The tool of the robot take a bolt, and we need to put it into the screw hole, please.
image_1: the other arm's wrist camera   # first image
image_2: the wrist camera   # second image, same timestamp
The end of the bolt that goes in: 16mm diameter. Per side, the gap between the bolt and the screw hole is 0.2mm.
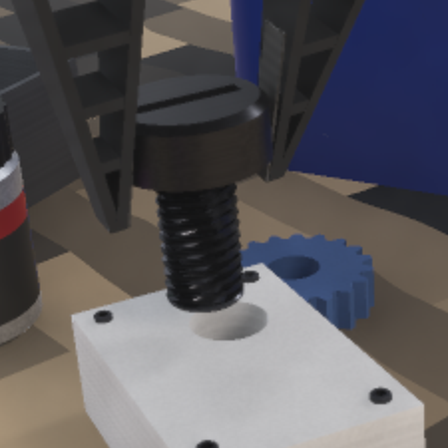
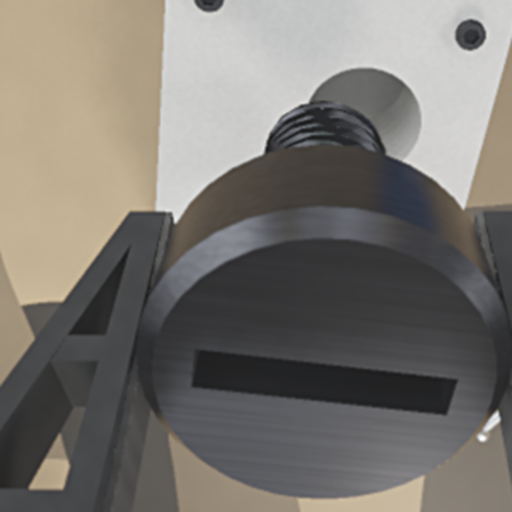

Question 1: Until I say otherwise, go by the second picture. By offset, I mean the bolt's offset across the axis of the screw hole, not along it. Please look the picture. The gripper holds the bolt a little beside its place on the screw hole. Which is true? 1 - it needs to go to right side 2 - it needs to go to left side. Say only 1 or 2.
1
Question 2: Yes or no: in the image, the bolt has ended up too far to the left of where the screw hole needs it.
Yes
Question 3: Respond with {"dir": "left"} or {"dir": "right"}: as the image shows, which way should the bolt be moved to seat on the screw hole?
{"dir": "right"}
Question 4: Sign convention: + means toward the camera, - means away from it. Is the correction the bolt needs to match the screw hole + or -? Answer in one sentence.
The correction is +.
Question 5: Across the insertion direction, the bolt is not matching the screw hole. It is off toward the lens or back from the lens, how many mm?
Back from the lens, 0.6 mm.
